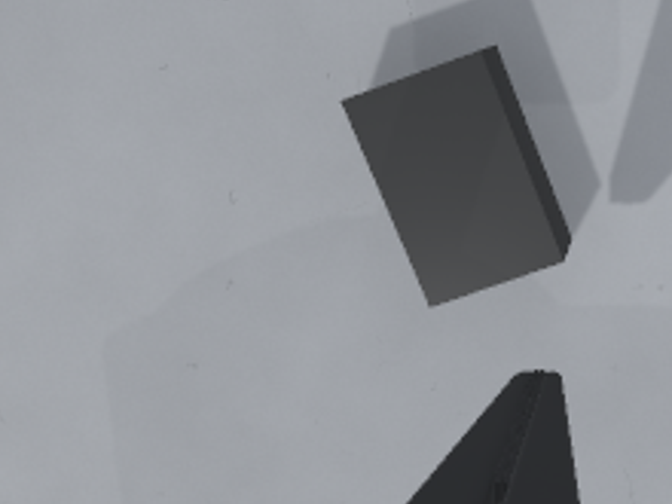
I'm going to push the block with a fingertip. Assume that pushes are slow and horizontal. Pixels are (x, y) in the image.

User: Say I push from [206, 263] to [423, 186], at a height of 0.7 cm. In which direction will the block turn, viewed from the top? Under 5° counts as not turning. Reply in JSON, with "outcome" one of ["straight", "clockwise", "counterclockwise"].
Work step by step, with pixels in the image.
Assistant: In the image, it goes mostly right.
The center of mass is at [463, 174].
The push's line passes through the center of mass.
Pushing right, through the center of mass, slides it with almost no turn.
Answer: {"outcome": "straight"}
